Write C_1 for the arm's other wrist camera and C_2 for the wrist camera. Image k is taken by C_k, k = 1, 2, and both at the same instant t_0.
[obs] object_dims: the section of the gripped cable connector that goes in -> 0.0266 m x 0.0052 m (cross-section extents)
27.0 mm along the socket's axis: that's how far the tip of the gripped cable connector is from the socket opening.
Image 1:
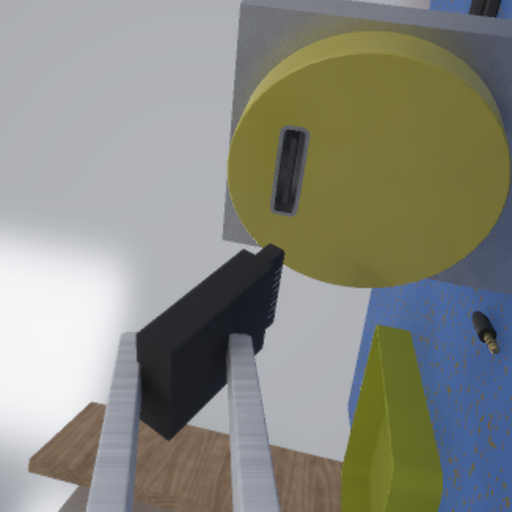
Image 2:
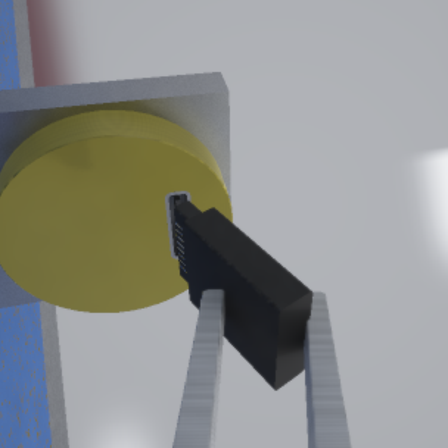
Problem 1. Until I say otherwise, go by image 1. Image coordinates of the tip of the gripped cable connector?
(271, 284)
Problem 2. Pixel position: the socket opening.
(289, 173)
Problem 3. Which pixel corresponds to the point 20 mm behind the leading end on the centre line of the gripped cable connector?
(225, 325)
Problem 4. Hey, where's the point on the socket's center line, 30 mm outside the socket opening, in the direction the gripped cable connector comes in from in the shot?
(271, 236)
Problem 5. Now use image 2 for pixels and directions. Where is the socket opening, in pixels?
(180, 226)
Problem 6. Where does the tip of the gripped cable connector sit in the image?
(184, 239)
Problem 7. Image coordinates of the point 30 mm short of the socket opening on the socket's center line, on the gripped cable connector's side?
(194, 290)
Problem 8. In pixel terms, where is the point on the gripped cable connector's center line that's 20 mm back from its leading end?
(226, 280)
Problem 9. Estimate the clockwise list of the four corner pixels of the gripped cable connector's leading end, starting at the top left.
(172, 206), (189, 199), (194, 268), (179, 276)
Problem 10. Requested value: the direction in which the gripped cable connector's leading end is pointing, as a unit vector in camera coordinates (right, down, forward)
[-0.65, -0.50, 0.57]
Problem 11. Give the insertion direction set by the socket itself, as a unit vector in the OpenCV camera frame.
[-0.27, -0.61, 0.74]
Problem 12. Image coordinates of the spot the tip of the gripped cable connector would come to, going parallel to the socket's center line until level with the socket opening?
(171, 183)
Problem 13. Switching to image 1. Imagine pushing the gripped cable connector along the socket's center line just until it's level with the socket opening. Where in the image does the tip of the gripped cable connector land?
(286, 225)
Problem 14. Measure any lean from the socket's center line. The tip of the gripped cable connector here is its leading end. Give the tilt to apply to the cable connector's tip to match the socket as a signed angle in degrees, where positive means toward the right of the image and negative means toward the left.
-25°
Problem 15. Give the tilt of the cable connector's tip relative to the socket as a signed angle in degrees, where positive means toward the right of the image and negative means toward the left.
+25°
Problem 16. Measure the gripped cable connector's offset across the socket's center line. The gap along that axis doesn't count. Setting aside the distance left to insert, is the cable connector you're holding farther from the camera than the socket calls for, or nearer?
Farther
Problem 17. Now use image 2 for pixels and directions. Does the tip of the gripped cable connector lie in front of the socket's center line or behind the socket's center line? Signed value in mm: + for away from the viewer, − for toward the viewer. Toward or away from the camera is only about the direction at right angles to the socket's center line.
-18.5
